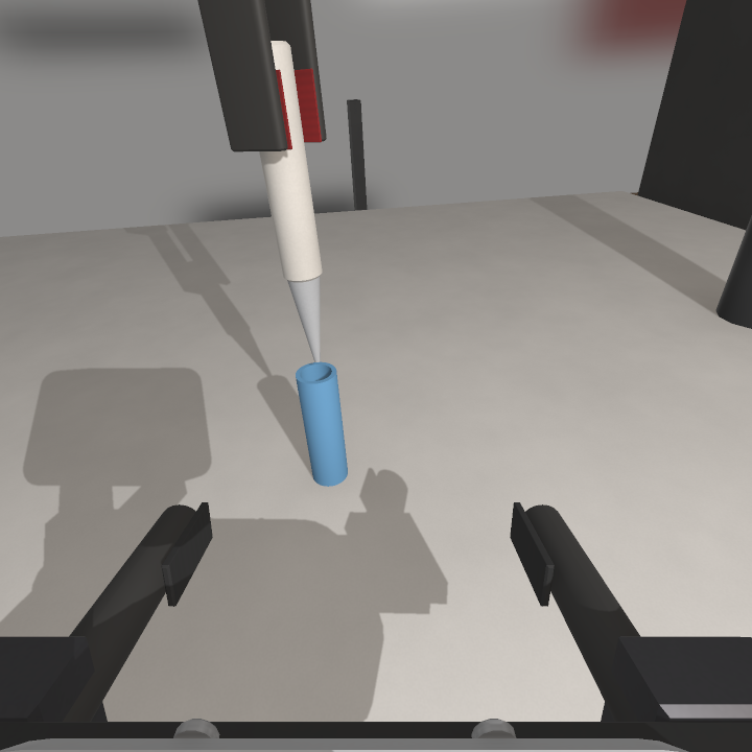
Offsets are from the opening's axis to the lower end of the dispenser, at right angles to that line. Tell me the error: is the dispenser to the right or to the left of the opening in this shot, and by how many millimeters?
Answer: To the right, 1.2 millimeters
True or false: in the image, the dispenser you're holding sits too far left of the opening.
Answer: False
